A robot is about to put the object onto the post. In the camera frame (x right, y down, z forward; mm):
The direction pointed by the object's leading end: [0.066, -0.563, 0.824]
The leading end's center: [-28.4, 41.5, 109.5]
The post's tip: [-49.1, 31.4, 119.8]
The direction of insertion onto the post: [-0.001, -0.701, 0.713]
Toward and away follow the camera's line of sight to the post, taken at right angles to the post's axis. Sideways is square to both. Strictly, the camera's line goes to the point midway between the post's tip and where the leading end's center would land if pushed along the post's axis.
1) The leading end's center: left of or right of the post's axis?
right

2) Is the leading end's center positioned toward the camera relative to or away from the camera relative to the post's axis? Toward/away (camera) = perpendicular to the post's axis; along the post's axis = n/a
toward

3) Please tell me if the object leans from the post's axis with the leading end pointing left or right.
right

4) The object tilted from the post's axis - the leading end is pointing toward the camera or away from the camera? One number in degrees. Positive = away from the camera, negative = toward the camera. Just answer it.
8
